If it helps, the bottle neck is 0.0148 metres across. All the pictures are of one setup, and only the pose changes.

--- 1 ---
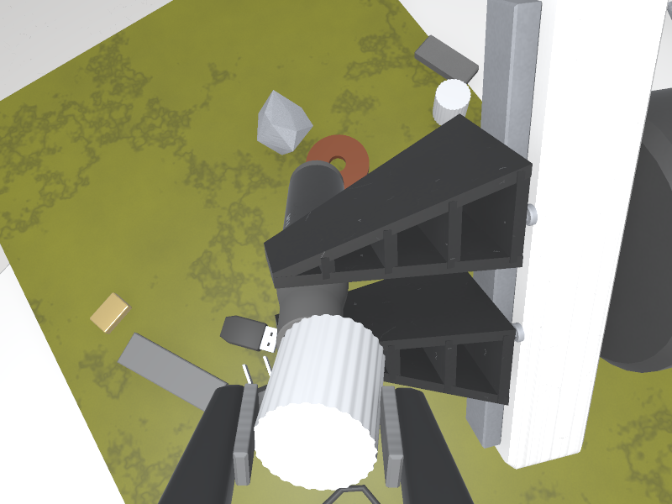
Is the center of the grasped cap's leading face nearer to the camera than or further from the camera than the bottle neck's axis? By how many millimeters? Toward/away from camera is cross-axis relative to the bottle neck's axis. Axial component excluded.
3.5 mm nearer
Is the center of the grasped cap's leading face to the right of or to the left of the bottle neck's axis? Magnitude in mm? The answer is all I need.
4.7 mm right
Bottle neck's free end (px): x=309, y=344

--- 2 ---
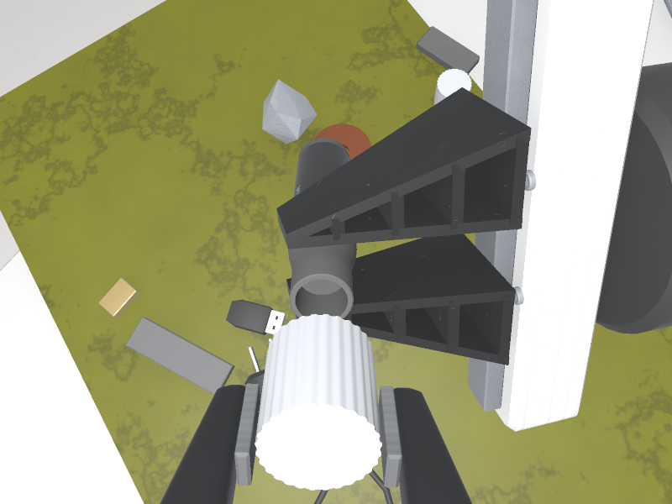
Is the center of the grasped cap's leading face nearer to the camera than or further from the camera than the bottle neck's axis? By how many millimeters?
0.0 mm
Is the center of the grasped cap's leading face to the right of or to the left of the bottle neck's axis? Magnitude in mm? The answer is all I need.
0.0 mm
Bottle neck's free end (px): x=321, y=301
